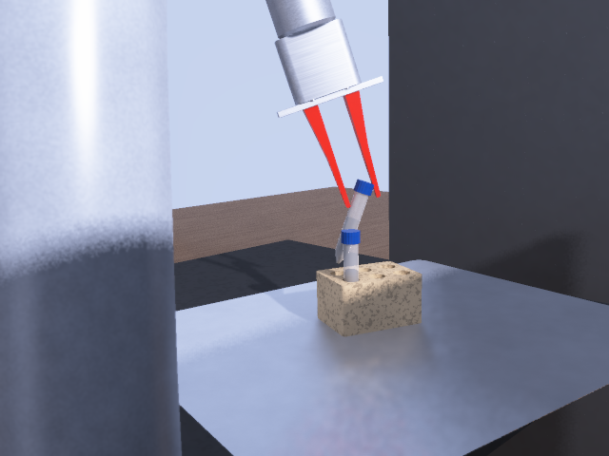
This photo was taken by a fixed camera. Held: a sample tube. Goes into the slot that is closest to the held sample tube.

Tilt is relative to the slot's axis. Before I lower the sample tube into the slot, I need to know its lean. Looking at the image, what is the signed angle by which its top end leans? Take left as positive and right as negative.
-19.7°
